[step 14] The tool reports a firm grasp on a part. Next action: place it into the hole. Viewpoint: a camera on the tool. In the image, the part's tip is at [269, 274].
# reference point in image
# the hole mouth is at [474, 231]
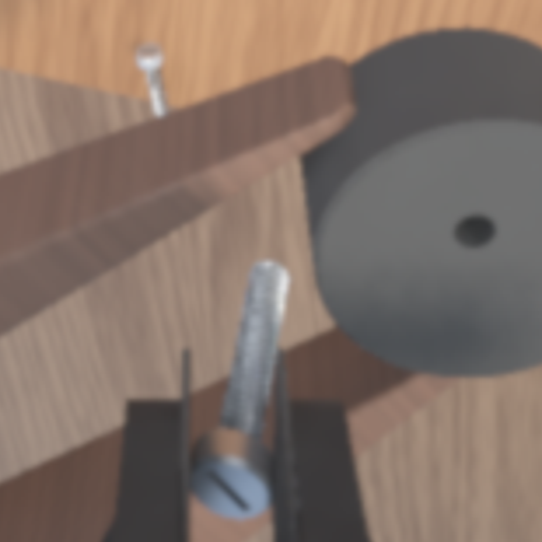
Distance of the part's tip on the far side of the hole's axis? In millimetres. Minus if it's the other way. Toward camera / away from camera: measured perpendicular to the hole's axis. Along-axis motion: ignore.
1.0
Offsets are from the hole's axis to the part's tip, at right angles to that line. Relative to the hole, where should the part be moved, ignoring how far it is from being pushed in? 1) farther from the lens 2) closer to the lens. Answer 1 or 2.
2
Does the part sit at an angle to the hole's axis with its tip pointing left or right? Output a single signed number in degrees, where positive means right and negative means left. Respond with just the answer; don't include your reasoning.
12.2
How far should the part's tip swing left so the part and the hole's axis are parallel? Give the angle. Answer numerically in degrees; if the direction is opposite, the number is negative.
12.2
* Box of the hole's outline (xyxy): [453, 215, 496, 247]
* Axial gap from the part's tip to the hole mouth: 0.5 mm
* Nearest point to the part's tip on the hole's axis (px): [476, 235]
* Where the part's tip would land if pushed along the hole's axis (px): [269, 270]
